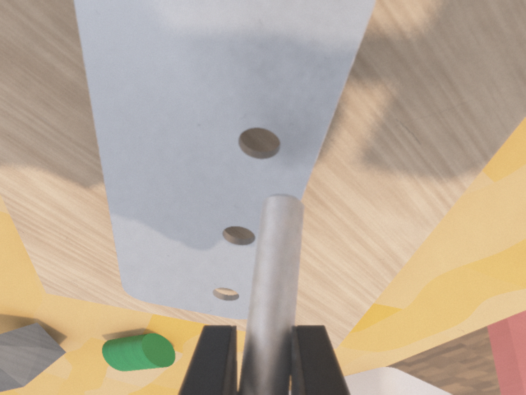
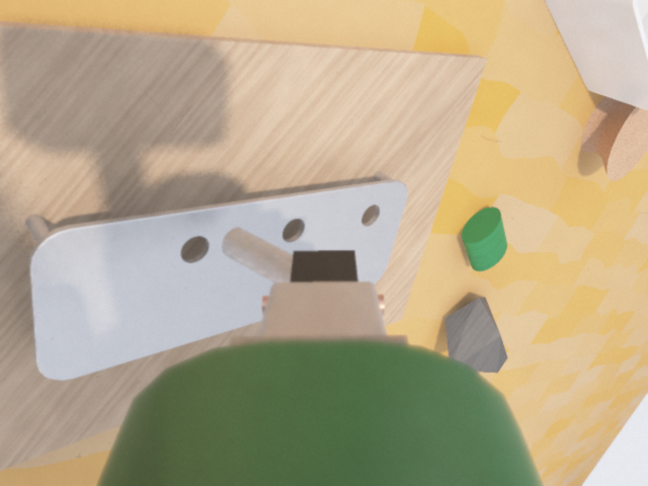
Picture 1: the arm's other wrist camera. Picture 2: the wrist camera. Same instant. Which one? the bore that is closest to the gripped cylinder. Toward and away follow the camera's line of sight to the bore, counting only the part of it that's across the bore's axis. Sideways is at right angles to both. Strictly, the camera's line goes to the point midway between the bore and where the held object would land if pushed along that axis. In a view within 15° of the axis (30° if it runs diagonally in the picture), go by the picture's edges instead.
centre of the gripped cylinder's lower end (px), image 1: (283,200)
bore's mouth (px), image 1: (259,143)
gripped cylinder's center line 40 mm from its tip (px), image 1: (266,367)
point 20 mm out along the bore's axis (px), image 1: (247,203)
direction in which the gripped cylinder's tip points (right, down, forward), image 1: [0.11, -0.90, 0.43]
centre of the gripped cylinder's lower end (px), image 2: (230,240)
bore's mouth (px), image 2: (195,249)
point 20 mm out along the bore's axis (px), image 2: (222,279)
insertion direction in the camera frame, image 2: [-0.61, -0.48, 0.63]
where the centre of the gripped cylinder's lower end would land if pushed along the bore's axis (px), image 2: (214,224)
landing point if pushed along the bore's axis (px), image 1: (287,168)

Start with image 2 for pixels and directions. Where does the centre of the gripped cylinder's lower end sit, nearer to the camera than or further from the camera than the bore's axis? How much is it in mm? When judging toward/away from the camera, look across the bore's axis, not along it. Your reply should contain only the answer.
nearer, 2 mm

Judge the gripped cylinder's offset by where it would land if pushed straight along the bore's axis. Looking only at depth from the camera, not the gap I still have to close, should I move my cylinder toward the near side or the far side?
Toward the far side.

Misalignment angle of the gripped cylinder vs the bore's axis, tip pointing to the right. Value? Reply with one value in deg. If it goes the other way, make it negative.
-13

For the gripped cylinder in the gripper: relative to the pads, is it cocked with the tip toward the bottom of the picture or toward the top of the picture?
up

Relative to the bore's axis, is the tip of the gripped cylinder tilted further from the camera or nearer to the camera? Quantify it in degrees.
nearer, 7°

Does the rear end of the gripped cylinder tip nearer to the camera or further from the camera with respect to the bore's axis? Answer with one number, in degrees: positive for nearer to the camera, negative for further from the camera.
-7
